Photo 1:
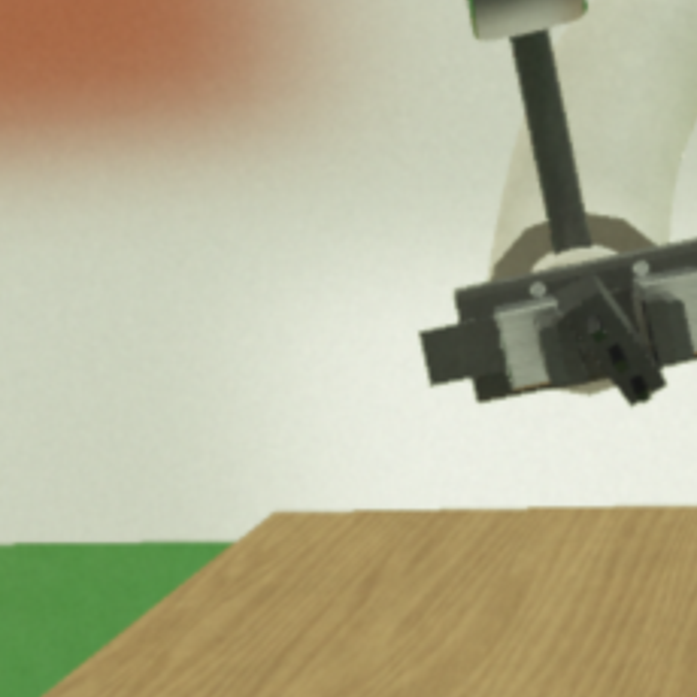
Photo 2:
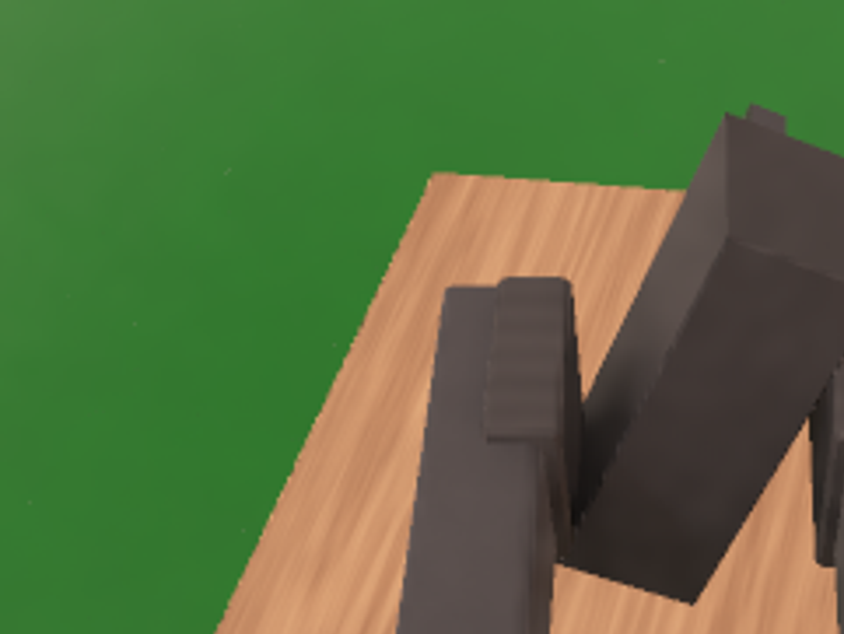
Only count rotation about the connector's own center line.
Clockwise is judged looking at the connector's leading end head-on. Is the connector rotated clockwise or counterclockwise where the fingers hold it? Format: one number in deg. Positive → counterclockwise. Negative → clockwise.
23
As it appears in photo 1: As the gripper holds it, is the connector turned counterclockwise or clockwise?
Counterclockwise
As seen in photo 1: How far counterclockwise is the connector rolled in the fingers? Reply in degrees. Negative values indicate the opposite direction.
23
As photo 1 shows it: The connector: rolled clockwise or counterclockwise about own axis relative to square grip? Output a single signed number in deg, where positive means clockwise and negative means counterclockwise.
-23
